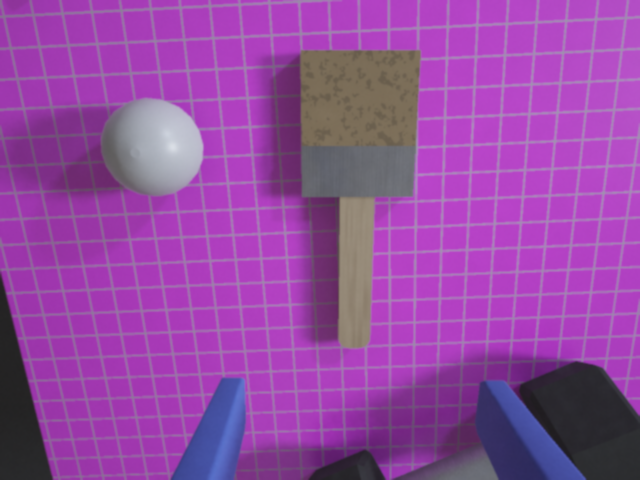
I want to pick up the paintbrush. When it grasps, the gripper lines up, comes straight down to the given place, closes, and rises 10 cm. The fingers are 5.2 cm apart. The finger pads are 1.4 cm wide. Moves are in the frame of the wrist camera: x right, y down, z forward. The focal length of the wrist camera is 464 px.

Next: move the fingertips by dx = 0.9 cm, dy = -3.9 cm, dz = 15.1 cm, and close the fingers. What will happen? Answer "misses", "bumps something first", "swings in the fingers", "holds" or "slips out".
holds

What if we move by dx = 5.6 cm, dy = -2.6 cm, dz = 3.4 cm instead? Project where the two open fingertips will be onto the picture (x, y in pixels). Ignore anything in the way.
(452, 272) and (627, 275)

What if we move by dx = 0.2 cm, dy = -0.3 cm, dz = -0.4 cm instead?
(251, 390) and (491, 393)
